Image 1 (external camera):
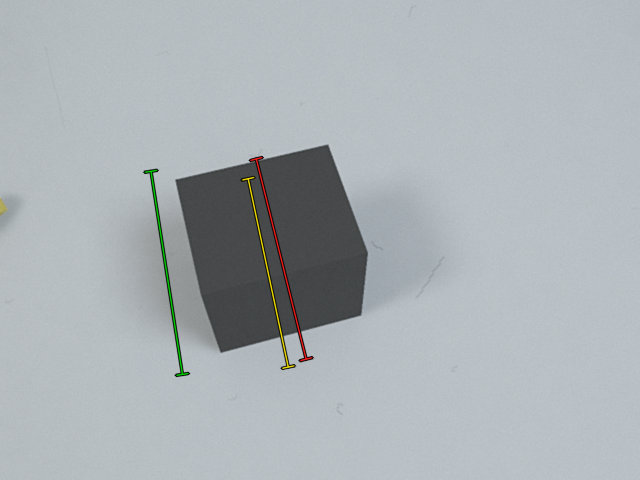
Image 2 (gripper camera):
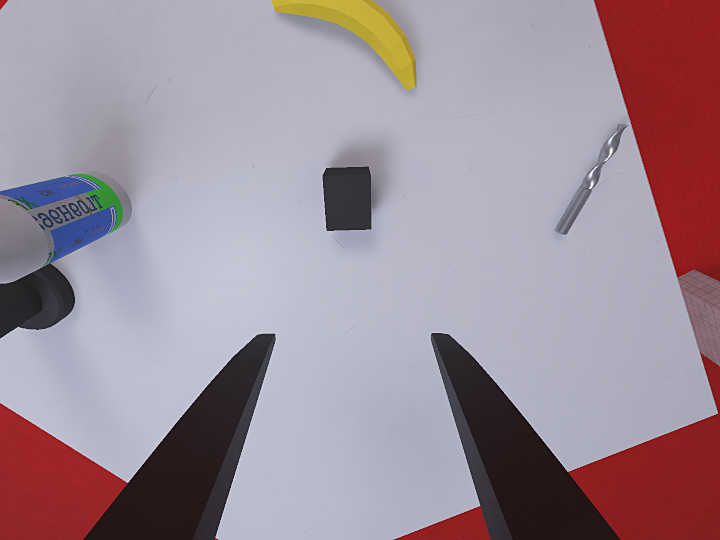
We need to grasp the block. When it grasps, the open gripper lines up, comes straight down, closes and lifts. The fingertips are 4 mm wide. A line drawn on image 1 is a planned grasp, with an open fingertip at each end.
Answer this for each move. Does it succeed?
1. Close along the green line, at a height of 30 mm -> No
